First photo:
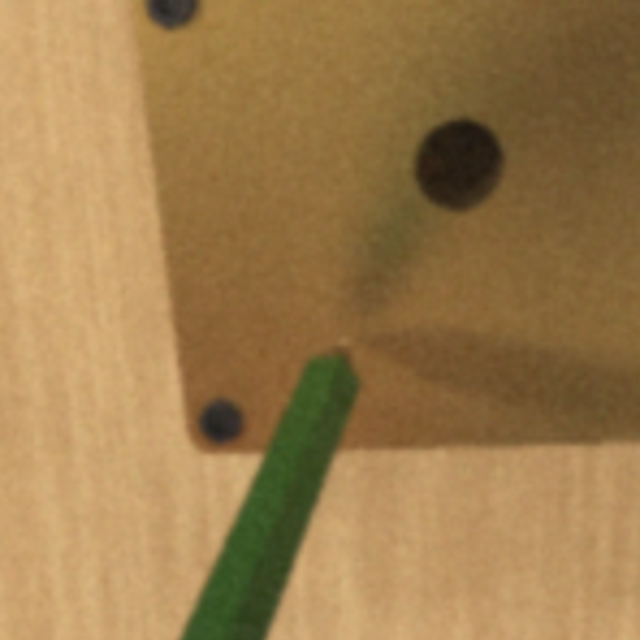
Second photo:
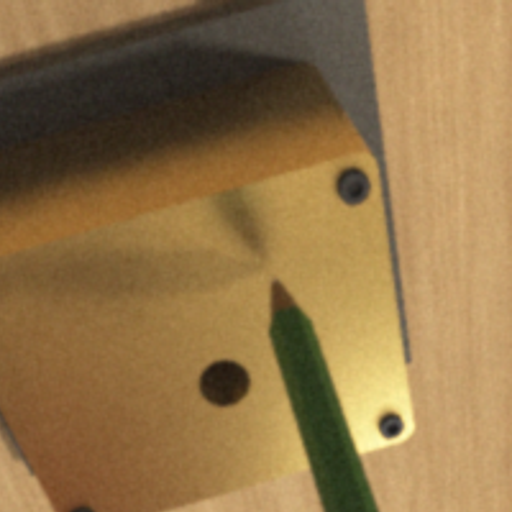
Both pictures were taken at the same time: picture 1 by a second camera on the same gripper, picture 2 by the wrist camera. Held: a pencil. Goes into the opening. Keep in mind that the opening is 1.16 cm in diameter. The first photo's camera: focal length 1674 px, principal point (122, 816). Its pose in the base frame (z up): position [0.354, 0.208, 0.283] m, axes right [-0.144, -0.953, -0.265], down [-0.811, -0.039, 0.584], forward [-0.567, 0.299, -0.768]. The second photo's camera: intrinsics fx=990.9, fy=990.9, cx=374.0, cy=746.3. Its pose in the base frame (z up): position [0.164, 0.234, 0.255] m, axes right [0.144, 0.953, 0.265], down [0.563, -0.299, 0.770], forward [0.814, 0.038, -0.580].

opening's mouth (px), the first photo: (458, 165)
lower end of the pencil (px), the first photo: (346, 342)
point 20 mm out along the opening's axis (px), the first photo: (440, 213)
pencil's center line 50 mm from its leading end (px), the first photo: (289, 479)
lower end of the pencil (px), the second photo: (272, 274)
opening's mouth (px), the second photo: (224, 383)
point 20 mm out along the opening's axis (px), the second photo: (241, 436)
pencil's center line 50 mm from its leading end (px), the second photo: (324, 430)
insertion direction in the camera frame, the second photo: [-0.26, -0.77, 0.58]
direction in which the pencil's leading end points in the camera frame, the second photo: [-0.24, -0.81, 0.54]
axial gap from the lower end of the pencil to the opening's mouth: 2 mm
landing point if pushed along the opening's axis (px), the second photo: (270, 269)
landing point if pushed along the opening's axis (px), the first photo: (348, 336)
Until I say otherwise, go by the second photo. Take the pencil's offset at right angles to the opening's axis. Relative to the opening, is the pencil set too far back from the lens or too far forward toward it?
Too far forward toward the lens, 21 mm.
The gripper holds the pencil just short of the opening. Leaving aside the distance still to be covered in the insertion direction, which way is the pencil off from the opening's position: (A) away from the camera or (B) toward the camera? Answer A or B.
B
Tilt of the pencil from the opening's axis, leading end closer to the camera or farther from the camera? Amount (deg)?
closer, 3°
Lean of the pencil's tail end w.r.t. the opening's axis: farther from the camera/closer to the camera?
farther
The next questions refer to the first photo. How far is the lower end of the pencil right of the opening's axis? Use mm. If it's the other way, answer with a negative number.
-5
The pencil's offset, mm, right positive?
-5 mm
